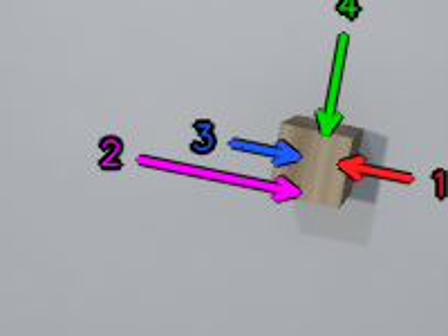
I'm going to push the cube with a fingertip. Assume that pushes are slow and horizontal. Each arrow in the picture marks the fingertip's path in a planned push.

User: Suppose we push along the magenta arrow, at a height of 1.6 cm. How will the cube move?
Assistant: It slides, and turns counterclockwise by about 25° (seen from above).

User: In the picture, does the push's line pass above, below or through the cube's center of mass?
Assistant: Below it
